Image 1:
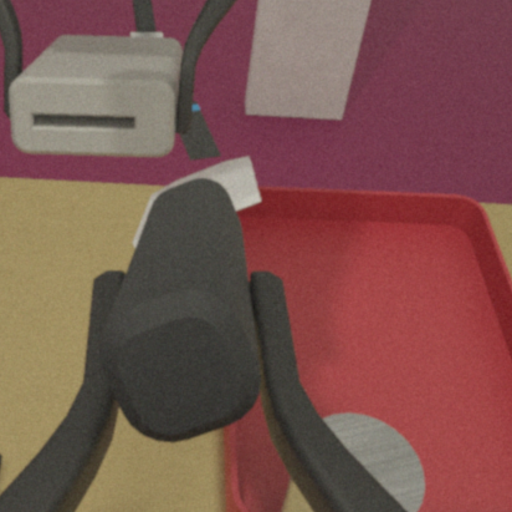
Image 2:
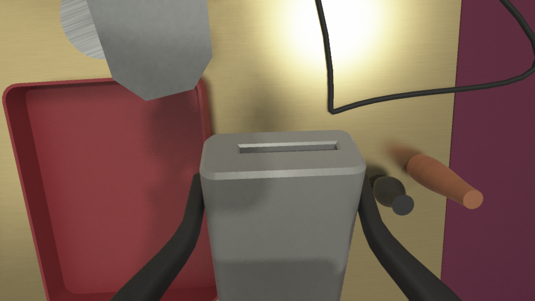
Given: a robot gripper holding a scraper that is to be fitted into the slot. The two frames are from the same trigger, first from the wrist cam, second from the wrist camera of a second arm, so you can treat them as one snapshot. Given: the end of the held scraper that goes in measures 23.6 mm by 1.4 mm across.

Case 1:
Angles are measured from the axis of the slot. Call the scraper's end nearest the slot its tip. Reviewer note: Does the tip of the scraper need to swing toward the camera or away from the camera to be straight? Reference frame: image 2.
The tip needs to swing 10° toward the camera.

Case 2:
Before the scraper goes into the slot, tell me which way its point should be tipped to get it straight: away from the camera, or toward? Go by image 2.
Toward

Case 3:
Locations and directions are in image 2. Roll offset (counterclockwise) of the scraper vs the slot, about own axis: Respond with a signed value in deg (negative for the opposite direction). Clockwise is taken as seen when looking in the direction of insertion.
24

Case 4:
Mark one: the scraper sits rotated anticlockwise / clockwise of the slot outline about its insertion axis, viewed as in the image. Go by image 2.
anticlockwise

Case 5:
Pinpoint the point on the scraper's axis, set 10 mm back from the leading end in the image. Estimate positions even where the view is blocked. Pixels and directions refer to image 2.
(162, 58)

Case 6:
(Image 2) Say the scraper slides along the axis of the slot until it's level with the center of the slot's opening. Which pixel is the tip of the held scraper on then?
(177, 135)

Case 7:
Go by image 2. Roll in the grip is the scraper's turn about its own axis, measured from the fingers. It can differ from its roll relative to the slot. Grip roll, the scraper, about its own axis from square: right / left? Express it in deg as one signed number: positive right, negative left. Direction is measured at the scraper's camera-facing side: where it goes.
23

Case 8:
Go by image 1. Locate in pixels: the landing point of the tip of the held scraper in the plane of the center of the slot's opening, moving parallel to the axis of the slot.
(202, 155)

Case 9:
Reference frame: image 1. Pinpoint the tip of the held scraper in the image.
(201, 172)

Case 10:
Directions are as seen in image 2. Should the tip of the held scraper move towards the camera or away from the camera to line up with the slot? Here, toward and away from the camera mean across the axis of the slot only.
Towards

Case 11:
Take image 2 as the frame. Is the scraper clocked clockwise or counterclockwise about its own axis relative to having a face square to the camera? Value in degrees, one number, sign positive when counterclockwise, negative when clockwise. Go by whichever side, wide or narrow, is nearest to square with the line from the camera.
9

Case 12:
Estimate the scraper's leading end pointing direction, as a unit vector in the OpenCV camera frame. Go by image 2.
[-0.02, 0.72, 0.69]

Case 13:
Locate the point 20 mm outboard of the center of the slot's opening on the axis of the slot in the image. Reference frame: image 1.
(69, 147)

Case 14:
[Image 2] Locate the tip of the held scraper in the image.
(170, 94)

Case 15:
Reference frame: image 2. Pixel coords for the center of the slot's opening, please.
(288, 147)

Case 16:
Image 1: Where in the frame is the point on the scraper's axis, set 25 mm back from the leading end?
(199, 193)

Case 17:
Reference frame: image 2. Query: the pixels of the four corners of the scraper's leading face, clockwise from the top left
(145, 99), (192, 87), (193, 89), (146, 101)

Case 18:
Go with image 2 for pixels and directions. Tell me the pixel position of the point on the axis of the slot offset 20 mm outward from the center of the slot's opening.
(291, 73)

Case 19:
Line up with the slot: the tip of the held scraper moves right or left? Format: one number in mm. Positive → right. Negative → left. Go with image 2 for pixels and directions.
28.9

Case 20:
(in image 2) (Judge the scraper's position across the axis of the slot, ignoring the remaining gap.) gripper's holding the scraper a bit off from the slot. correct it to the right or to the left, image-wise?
to the right

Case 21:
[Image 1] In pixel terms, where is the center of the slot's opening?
(83, 122)
